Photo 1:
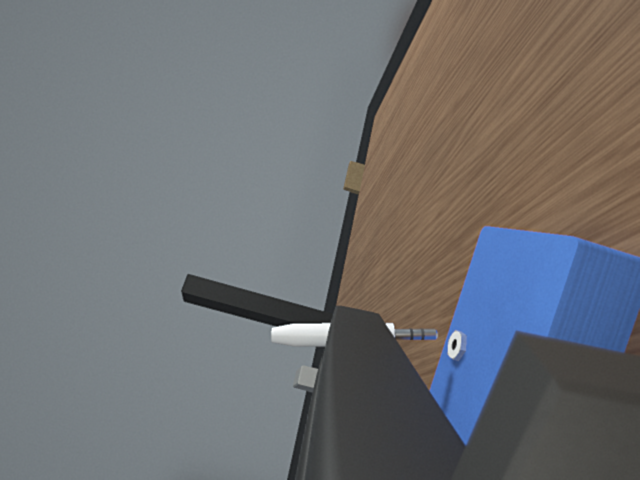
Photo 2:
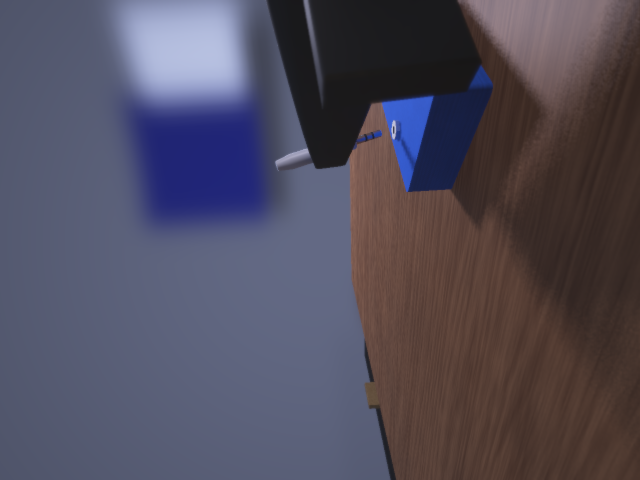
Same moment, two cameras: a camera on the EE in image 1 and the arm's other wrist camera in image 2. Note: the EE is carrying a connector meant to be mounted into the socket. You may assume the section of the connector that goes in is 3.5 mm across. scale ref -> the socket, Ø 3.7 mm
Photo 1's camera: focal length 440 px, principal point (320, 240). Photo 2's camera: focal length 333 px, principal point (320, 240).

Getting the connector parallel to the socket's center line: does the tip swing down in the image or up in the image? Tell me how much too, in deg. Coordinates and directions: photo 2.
down, 13°
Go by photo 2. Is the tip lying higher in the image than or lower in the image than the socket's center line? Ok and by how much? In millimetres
lower, 1.0 mm
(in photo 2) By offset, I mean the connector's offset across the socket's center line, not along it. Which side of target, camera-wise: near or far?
Far.
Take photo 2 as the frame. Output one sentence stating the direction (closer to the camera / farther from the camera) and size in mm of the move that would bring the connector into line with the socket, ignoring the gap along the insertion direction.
Move it 2.3 mm closer to the camera.
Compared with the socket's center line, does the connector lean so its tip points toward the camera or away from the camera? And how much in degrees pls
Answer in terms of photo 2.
away, 11°
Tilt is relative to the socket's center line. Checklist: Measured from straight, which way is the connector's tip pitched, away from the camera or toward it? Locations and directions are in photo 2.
The tip is pitched 11° away from the camera.
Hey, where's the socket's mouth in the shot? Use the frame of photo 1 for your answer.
(454, 344)
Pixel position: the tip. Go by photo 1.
(436, 334)
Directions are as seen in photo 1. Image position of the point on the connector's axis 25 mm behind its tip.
(358, 334)
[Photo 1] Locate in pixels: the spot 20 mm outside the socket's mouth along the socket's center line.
(395, 328)
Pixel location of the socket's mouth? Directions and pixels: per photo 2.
(393, 129)
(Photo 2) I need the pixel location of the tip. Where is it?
(380, 132)
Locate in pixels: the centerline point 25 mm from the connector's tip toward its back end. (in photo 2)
(332, 148)
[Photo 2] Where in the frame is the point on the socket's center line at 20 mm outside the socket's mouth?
(351, 132)
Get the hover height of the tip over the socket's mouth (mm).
5.7 mm
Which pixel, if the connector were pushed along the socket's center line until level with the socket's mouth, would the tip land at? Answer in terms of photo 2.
(392, 132)
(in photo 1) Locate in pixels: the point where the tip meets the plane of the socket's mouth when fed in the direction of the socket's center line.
(452, 338)
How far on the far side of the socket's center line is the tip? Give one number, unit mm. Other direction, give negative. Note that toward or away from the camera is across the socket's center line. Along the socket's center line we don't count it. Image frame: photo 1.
+1.9
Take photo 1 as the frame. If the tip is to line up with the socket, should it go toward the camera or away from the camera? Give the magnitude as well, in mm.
toward, 1.9 mm
